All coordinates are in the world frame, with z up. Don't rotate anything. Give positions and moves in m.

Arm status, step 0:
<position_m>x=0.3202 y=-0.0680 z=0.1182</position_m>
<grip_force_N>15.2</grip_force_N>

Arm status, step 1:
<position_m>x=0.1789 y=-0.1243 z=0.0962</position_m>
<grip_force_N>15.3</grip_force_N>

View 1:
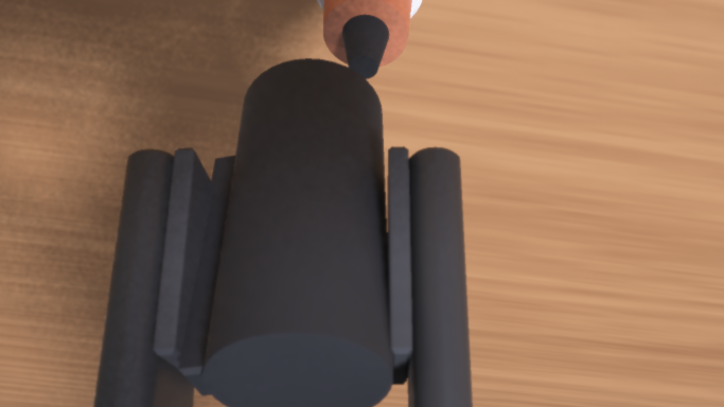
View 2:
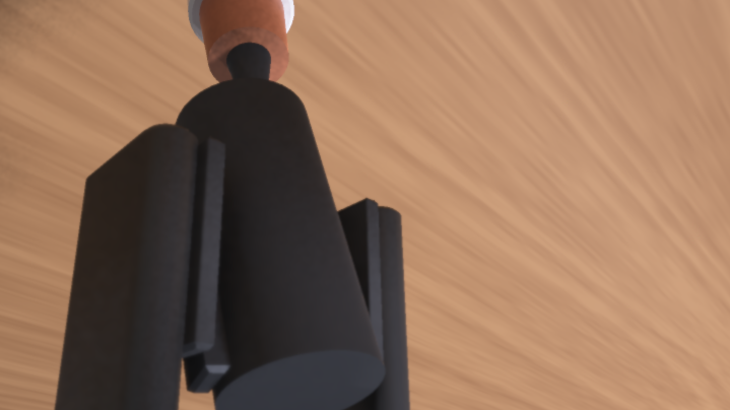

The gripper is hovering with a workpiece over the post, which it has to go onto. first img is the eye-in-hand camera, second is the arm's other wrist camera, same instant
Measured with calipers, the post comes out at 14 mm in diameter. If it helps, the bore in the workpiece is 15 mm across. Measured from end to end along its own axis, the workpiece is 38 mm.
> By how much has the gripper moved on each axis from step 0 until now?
x=-0.1413 y=-0.0563 z=-0.0220
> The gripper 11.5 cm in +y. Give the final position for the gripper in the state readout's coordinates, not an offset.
x=0.1789 y=-0.0093 z=0.0962
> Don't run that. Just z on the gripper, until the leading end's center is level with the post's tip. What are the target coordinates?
x=0.1789 y=-0.1243 z=0.0833
